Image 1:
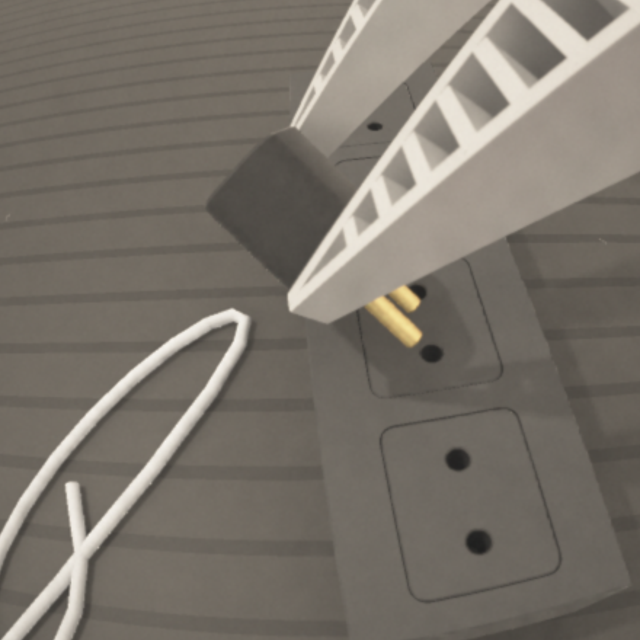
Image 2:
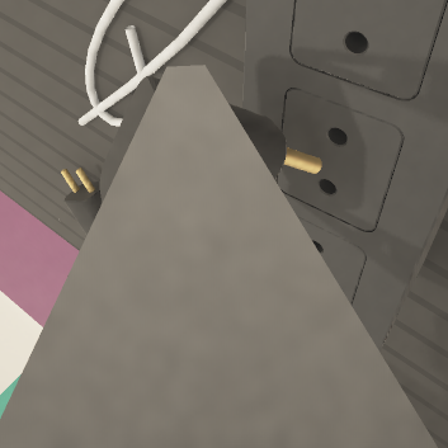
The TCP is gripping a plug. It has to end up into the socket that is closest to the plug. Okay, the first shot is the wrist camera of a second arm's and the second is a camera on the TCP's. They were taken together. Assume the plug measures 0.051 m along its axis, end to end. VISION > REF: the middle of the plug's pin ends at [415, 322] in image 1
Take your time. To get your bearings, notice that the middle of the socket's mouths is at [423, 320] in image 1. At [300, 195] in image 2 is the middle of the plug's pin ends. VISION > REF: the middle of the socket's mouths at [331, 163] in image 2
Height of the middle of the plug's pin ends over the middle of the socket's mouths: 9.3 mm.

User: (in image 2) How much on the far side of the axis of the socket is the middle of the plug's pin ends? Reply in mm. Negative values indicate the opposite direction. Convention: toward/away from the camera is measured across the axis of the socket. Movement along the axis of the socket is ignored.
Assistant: 7.5

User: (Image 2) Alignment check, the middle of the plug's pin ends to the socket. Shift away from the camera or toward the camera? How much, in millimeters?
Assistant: toward, 7.5 mm

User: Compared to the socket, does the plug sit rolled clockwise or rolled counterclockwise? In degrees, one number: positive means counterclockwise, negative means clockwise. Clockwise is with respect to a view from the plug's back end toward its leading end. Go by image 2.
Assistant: 1.8

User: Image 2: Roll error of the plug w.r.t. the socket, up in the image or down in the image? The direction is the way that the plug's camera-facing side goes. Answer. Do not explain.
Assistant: up

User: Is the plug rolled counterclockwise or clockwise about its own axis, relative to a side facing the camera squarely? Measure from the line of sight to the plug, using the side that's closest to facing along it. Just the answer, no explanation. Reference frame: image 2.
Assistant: clockwise

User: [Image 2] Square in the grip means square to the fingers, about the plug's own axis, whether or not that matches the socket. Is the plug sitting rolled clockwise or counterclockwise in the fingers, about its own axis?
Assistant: counterclockwise

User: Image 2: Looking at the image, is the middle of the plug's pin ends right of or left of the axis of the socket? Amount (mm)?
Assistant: left, 1.3 mm

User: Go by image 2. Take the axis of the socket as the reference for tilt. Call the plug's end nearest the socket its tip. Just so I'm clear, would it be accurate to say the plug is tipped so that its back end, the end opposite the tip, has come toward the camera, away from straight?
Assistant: Yes

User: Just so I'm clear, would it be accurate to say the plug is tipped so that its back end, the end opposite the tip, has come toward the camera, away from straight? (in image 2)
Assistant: Yes
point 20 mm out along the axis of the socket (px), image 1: [427, 268]
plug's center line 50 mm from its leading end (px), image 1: [254, 167]
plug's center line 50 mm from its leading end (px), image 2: [130, 145]
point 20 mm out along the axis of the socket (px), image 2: [296, 209]
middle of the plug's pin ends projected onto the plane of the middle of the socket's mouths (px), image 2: [316, 175]
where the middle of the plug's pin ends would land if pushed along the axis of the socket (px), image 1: [414, 345]

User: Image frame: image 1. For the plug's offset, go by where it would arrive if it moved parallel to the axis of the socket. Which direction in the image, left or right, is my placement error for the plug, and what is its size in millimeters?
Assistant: Left, 1.9 mm

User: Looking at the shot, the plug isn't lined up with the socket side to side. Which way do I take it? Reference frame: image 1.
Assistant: Right

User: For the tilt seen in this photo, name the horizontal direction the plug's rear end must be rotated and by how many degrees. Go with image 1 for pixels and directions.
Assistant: Right, 46.5°
